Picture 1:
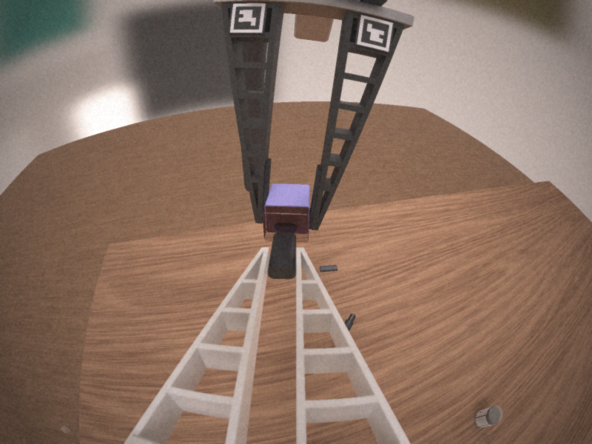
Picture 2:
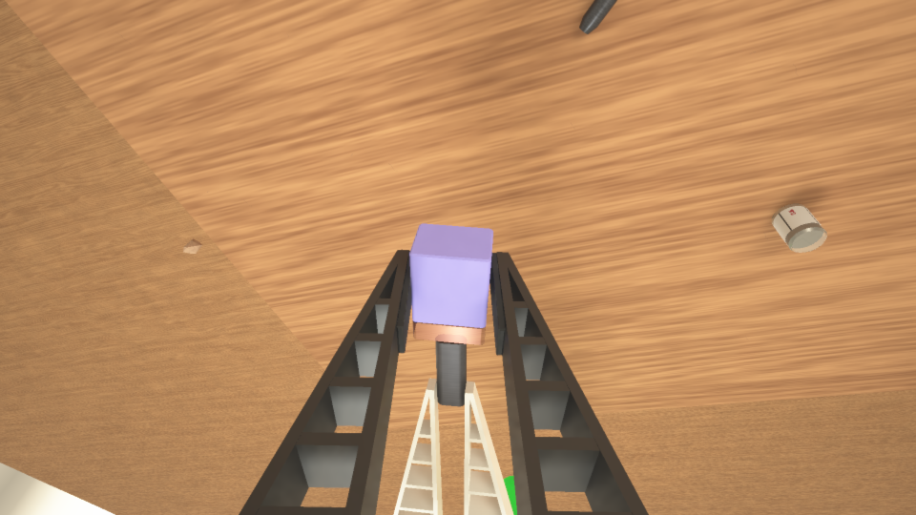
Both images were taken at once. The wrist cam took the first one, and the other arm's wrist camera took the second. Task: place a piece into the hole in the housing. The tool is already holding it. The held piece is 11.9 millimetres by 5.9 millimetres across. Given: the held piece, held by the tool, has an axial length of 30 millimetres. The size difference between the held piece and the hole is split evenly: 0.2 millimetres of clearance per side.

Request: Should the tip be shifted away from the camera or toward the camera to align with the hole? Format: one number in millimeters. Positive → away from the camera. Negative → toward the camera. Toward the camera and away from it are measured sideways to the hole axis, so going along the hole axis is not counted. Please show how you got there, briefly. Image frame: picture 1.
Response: Picture 1: tip at (284, 237), hole at (285, 228)
Picture 2: tip at (451, 339), hole at (451, 323)
Let g be the gap along the axis, d the offset away from picture 1's camera, and s the offset to the right in picture 1
s ≈ 0.0 mm
In picture 1 it looks 4.7 mm out along the axis: 0.59 g + 0.81 d = 4.7
In picture 2 it looks 5.6 mm out along the axis: 0.72 g - 0.69 d - 0.02 s = 5.6
Solving: g = 7.9 mm, d = 0.1 mm
Final answer: -0.1

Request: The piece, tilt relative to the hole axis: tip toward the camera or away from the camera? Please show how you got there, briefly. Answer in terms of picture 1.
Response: If it were straight, the piece would be seen about 38° from end-on
It's seen about 29° from end-on
Its rear end leans 38 - 29 = 9° toward the camera, so its tip points away from the camera
Final answer: Away
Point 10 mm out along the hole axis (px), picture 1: (284, 239)
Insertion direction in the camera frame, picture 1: [0.05, -0.56, 0.83]
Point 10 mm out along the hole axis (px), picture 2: (450, 343)
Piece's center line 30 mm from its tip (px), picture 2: (451, 399)
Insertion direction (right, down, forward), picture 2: [0.03, -0.82, -0.57]
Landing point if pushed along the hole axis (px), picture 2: (451, 323)
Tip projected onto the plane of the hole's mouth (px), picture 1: (285, 228)
